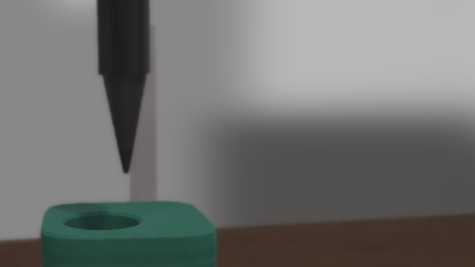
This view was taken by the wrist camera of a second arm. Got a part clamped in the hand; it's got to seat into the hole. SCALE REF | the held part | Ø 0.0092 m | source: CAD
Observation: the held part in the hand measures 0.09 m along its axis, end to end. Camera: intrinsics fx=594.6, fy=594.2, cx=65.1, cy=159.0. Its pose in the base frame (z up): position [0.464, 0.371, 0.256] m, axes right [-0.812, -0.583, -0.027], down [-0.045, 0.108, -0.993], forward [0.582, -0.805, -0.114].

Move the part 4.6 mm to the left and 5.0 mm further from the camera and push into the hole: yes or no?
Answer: Yes. It's already straight, so go ahead.
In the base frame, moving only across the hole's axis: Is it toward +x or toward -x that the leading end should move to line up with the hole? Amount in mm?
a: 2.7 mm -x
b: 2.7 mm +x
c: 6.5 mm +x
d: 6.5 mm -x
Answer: c
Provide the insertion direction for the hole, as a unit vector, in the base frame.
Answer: [0.01, -0.01, -1.00]
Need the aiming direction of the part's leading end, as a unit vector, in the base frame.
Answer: [0.00, -0.01, -1.00]
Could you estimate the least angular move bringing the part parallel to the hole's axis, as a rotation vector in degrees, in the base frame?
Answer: [0, 0, 0]
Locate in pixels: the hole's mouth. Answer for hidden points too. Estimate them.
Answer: [101, 220]
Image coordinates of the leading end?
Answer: [126, 173]
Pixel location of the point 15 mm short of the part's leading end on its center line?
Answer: [124, 88]
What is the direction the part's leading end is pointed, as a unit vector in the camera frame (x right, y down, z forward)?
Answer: [0.03, 0.99, 0.12]
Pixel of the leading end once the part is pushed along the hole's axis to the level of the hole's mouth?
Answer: [126, 226]
